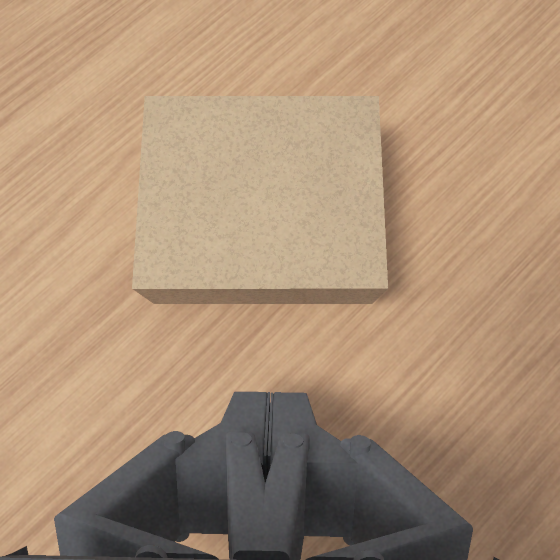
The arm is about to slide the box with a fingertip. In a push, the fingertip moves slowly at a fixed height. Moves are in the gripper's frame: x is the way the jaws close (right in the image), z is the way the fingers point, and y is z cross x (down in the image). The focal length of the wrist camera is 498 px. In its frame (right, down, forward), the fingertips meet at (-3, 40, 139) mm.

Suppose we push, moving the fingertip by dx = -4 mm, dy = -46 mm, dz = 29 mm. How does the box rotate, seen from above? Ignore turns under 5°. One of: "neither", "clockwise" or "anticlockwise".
neither
